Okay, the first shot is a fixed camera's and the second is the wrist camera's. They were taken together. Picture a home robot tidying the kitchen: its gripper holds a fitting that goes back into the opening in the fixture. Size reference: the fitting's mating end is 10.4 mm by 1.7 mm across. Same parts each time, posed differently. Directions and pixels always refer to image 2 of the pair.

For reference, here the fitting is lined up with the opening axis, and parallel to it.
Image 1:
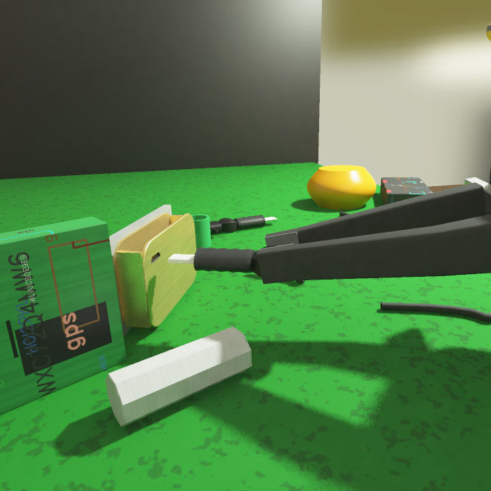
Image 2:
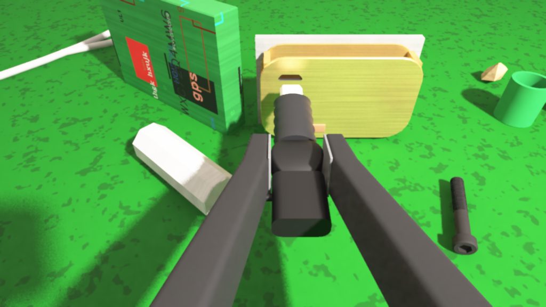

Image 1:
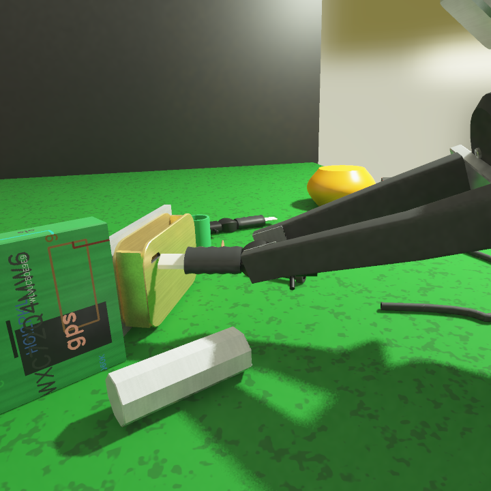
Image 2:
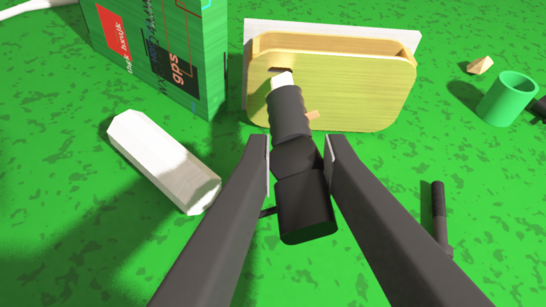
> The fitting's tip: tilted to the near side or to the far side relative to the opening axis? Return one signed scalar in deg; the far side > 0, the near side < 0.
1
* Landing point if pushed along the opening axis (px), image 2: (279, 73)

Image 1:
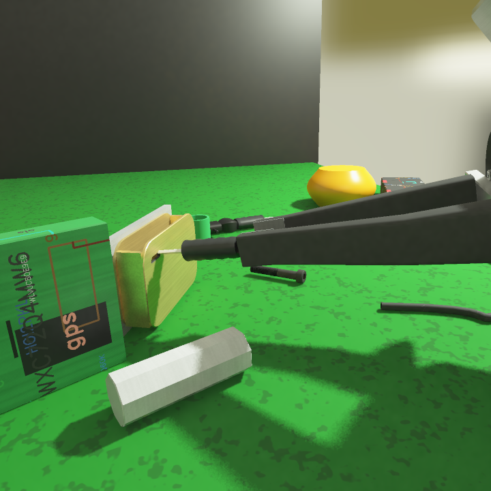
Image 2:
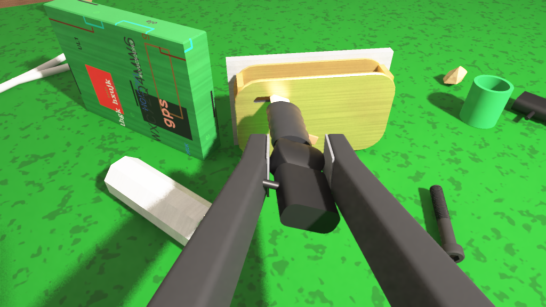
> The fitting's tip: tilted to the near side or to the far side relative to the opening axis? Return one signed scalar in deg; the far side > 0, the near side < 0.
7
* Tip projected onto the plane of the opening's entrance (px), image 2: (280, 97)
